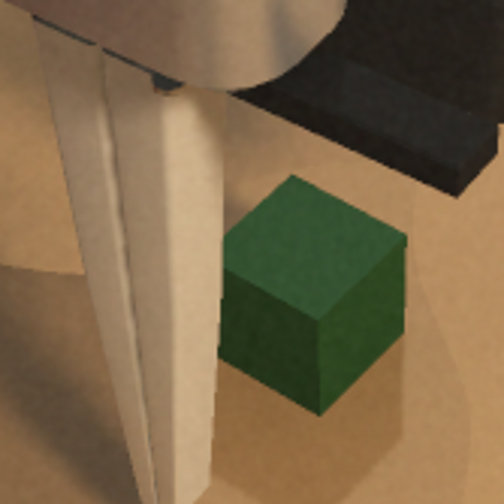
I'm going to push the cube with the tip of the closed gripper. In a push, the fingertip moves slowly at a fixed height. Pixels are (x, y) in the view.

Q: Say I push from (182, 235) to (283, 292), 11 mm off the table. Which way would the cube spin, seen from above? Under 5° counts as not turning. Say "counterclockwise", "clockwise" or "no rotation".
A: no rotation
